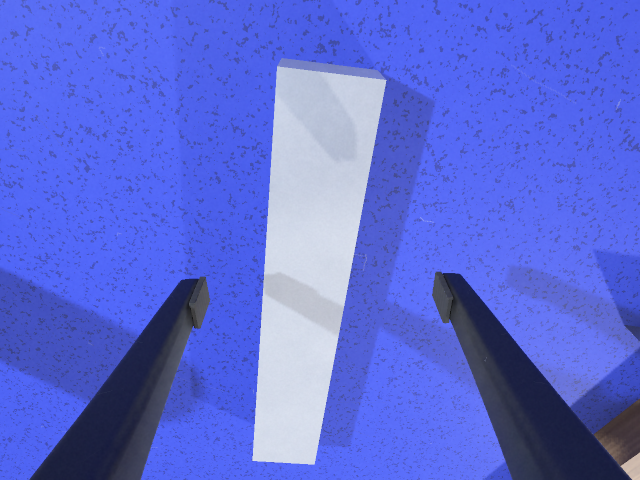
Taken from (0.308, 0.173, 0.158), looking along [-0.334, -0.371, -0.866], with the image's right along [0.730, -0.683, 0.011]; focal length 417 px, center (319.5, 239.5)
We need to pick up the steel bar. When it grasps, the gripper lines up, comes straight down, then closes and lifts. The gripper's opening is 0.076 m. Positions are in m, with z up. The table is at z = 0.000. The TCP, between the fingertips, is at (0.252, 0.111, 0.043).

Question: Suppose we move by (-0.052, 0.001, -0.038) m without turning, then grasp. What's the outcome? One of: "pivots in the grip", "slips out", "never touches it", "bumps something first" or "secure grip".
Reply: bumps something first
